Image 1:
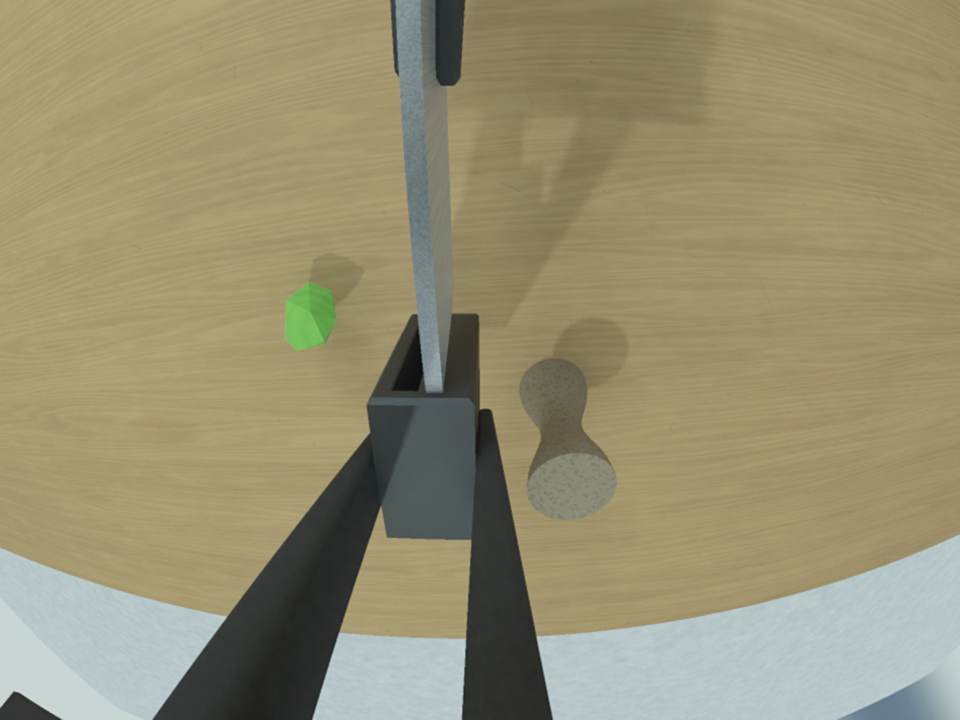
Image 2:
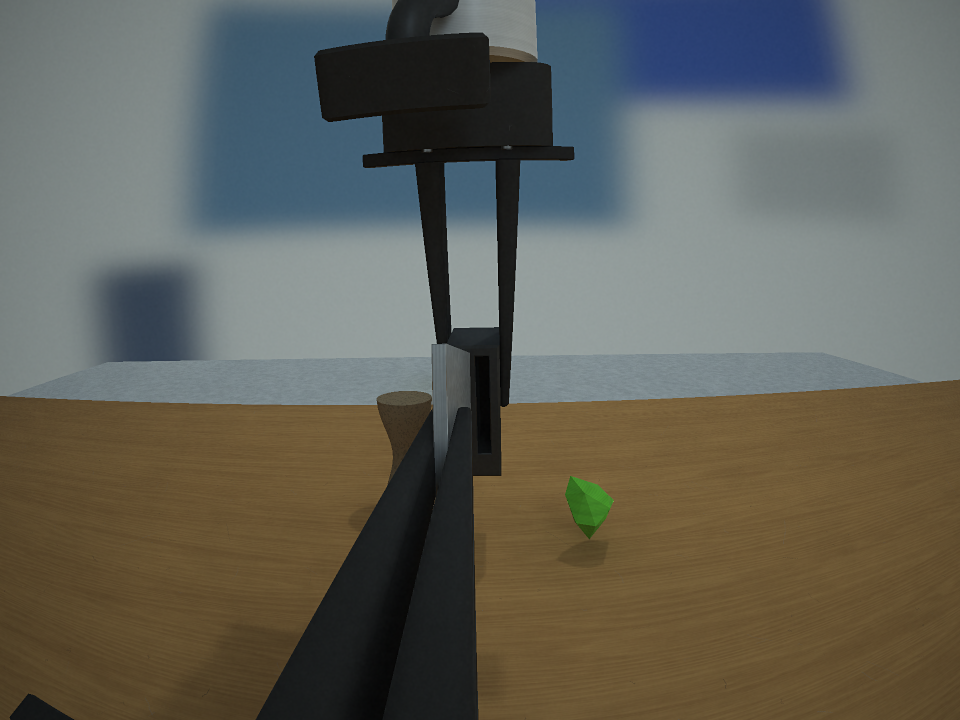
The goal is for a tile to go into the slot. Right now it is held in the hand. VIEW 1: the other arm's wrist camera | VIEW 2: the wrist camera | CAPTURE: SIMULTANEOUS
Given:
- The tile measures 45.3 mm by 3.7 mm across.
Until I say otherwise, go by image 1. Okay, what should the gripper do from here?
Swing the tile's back end 16° away from the camera, pivoting on its tip. Move the tile 6.5 mm left and 4.7 mm away from the camera. Then slide it straight in.
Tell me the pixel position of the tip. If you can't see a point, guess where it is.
[442, 334]
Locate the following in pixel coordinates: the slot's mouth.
[418, 351]
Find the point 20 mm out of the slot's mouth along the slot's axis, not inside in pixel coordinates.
[414, 279]
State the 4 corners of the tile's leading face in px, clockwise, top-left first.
[441, 290], [454, 290], [443, 393], [426, 393]
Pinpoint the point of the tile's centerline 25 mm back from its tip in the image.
[436, 246]
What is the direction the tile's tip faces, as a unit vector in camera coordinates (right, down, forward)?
[0.00, 0.79, 0.62]
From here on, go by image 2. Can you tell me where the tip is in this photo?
[466, 404]
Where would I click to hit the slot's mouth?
[483, 406]
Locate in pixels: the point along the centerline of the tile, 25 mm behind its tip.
[462, 409]
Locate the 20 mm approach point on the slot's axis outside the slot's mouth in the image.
[481, 423]
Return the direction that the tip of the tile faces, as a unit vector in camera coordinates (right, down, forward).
[0.03, 0.01, 1.00]
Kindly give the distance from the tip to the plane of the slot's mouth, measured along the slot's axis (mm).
6.3
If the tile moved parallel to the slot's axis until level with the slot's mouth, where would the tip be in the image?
[467, 399]
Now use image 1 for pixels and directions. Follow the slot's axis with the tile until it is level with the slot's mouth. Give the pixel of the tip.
[443, 356]
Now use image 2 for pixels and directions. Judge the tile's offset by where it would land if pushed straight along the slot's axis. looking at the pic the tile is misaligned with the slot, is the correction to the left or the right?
to the right
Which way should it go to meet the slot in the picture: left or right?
Right
